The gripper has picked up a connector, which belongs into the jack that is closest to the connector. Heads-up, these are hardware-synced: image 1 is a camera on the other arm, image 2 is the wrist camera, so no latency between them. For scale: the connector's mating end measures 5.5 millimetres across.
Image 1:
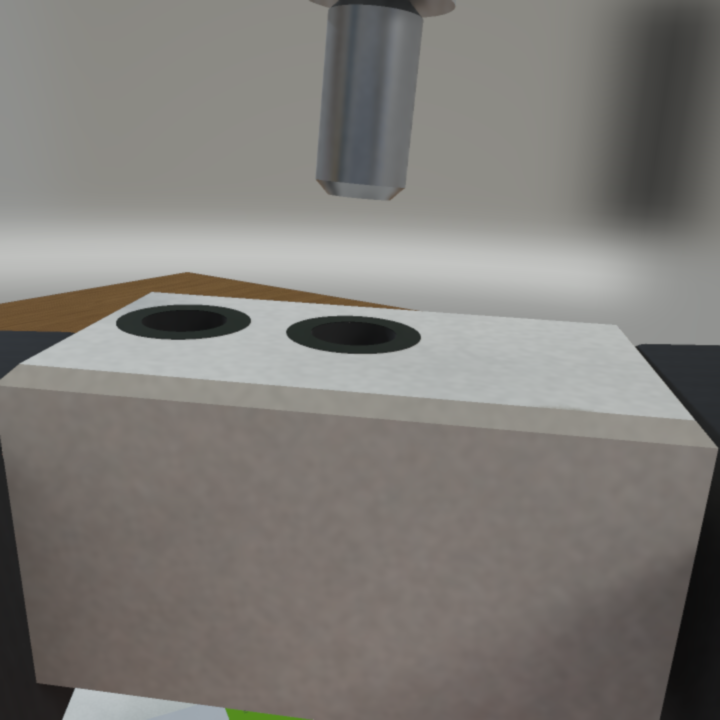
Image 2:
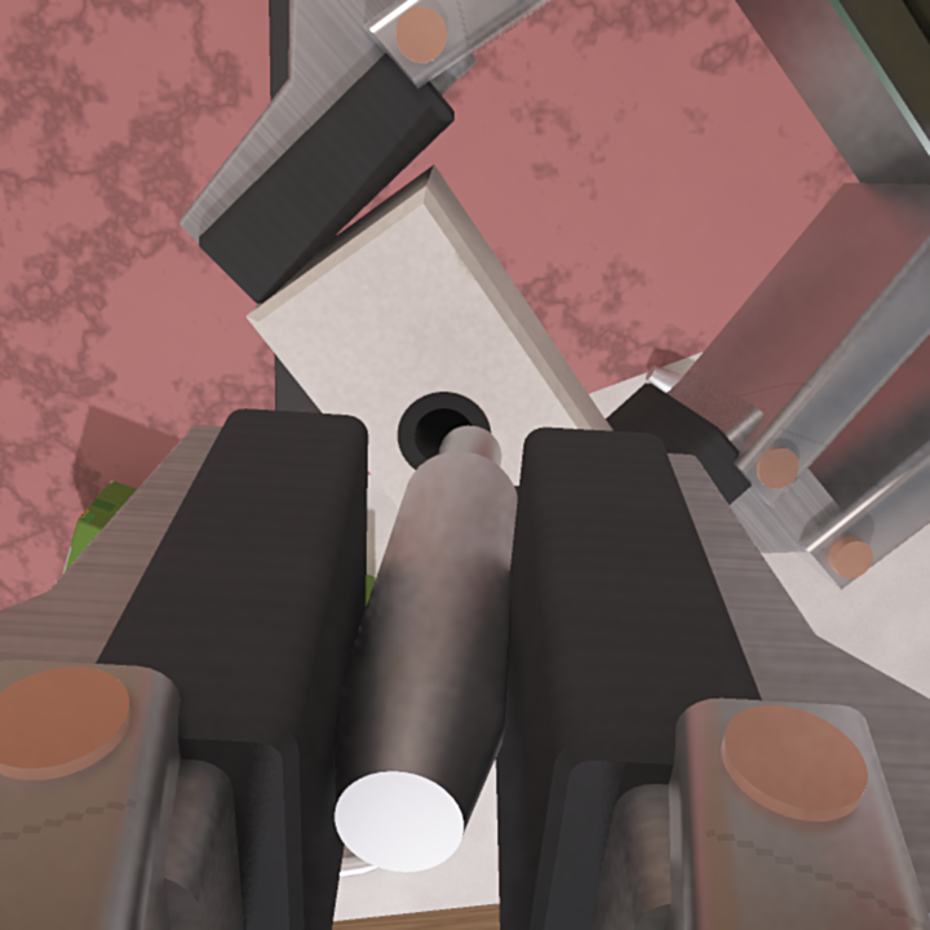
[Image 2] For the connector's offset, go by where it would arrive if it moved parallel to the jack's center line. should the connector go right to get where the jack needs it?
no

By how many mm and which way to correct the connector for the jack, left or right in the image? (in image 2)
2.6 mm left

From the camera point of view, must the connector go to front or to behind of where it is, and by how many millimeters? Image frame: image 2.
To behind, 2.4 mm

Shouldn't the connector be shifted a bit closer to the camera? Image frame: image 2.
No

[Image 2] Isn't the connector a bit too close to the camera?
Yes

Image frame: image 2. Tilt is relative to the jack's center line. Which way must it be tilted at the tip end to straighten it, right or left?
left
